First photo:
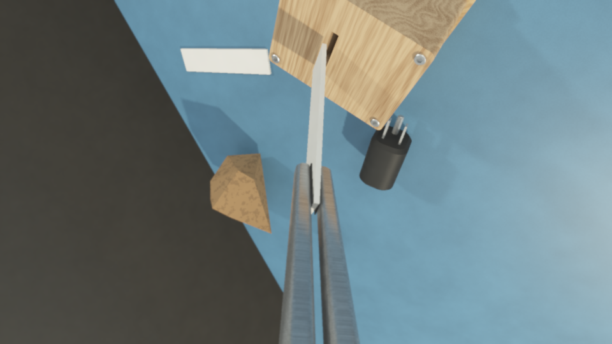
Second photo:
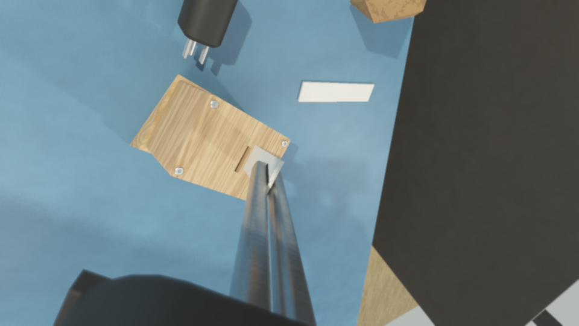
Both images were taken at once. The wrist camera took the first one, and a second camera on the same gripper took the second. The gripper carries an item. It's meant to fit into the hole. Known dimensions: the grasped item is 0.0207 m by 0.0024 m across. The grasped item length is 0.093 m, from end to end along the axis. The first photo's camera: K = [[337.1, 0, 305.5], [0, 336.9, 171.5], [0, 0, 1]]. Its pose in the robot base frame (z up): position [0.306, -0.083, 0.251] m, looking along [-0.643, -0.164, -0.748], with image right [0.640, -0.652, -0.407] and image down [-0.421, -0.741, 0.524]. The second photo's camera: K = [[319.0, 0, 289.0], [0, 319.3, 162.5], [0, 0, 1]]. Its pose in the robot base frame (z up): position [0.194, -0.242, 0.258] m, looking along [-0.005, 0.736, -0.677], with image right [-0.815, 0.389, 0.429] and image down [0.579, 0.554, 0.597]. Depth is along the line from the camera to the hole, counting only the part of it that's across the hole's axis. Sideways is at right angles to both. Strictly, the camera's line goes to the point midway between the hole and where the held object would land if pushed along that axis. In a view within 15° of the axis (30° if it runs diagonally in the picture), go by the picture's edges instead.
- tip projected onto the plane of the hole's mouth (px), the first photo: [322, 54]
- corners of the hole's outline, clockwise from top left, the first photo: [331, 31], [338, 35], [326, 66], [320, 62]
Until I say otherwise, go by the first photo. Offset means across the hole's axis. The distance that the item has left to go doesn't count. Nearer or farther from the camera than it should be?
farther
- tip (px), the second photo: [250, 157]
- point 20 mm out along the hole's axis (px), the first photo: [311, 69]
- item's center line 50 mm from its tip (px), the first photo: [315, 130]
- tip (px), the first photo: [319, 57]
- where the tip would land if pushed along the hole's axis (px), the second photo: [247, 155]
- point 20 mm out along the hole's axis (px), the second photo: [256, 168]
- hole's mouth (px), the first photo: [328, 50]
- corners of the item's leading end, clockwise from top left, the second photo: [255, 144], [257, 146], [245, 169], [243, 167]
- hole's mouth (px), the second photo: [242, 159]
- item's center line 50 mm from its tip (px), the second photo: [260, 166]
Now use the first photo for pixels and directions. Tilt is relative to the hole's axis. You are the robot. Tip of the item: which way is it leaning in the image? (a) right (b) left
b
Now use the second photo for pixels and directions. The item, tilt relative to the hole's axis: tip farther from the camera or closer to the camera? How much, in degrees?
farther, 27.8°
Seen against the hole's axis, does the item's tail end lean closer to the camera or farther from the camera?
closer
